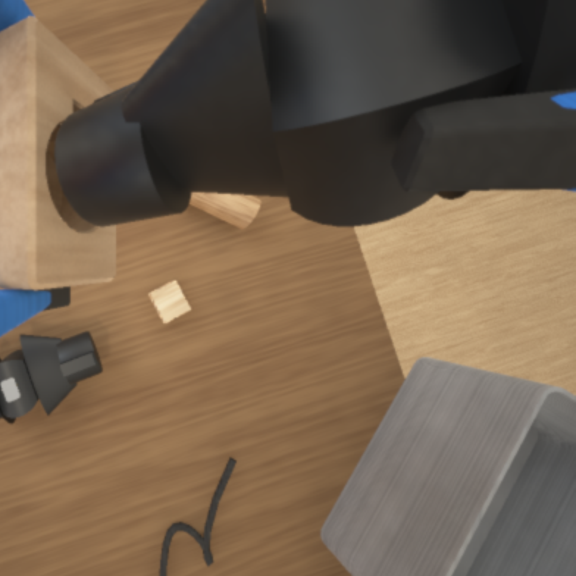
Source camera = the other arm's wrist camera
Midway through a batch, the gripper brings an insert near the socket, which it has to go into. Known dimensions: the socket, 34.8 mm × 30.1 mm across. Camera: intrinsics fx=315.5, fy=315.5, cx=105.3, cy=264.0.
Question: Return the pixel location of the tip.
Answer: (91, 172)

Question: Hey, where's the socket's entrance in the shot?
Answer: (82, 178)

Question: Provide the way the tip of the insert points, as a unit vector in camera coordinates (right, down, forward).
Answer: [-0.83, 0.08, 0.56]

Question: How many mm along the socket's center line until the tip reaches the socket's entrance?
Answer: 5.0 mm

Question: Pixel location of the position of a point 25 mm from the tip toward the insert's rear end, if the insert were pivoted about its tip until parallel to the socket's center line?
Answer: (183, 156)

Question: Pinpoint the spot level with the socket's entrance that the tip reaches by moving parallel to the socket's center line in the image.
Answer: (76, 174)

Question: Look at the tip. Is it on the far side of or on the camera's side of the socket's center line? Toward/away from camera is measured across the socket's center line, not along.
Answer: Camera's side

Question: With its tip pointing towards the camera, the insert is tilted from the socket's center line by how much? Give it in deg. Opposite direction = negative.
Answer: -1.5

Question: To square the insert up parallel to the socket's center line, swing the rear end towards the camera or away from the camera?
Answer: Away

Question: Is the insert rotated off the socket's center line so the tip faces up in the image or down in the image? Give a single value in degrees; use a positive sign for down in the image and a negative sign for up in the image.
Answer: +5.7

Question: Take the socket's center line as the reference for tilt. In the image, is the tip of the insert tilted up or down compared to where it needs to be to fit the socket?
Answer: down

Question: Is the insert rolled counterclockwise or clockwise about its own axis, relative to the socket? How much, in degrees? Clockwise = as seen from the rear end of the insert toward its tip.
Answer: 16.8° clockwise

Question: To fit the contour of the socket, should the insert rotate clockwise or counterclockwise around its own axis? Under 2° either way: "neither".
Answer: Counterclockwise
